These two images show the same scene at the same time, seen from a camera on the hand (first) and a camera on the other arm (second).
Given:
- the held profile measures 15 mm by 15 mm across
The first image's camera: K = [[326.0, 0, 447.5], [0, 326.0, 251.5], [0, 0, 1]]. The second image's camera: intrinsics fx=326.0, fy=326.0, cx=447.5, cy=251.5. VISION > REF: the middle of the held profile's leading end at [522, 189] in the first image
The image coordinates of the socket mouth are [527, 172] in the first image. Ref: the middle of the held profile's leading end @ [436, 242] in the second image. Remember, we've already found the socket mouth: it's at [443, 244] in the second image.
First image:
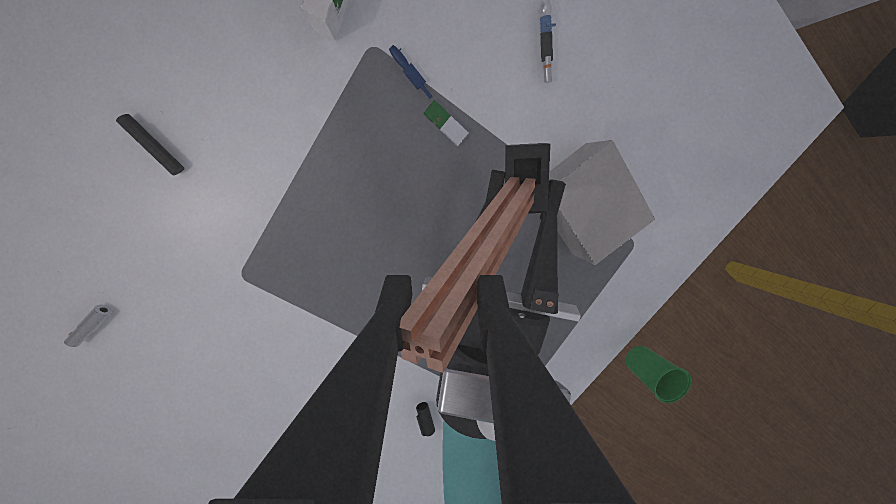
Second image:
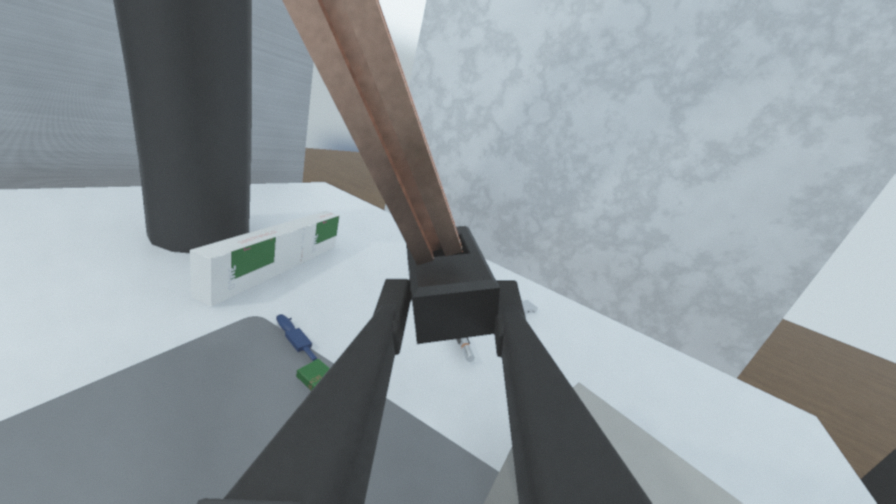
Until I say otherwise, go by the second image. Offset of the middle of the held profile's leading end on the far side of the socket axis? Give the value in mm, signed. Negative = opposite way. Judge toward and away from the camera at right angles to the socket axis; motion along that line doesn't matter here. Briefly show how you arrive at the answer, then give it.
Leading end at [436, 242], socket at [443, 244]
Gap along the axis ≈ 6.1 mm
Pushed straight in, it lands at [437, 258]
Its miss has a component of 14.3 px closer to the camera
Scale that way ≈ 1.42 px/mm
Offset = 14.3 / 1.42 = 10.1 mm
Final answer: -10.1

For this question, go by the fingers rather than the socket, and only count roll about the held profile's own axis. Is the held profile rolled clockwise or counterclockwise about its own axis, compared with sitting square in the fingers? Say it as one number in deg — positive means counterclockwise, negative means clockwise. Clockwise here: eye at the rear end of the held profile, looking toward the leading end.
+4

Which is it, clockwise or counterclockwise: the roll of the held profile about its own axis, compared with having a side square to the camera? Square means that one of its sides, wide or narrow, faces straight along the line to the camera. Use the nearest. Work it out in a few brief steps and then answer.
Across its leading end, its midline runs from [415, 249] to [458, 236]
Square to the camera, that would run from [415, 251] to [457, 234]
So it's rolled about 8° clockwise
Final answer: Clockwise

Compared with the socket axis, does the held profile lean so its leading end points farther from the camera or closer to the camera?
Farther

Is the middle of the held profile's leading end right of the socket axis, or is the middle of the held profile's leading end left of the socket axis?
Left

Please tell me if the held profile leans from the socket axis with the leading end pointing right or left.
Right

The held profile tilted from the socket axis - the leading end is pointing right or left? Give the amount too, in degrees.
15° right
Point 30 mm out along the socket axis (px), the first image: [532, 178]
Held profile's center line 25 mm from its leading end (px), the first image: [511, 206]
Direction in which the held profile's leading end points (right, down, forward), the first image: [0.41, -0.52, 0.75]
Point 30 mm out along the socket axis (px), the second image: [441, 161]
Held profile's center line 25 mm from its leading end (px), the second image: [410, 179]
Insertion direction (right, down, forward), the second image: [0.01, 0.87, 0.50]
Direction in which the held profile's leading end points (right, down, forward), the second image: [0.27, 0.68, 0.68]
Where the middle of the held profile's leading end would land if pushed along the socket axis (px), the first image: [521, 188]

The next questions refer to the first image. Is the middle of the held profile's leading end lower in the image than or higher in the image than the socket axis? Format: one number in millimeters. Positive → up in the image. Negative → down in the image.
-9.9

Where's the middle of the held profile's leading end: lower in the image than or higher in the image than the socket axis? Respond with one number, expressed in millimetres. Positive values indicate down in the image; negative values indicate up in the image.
+9.9
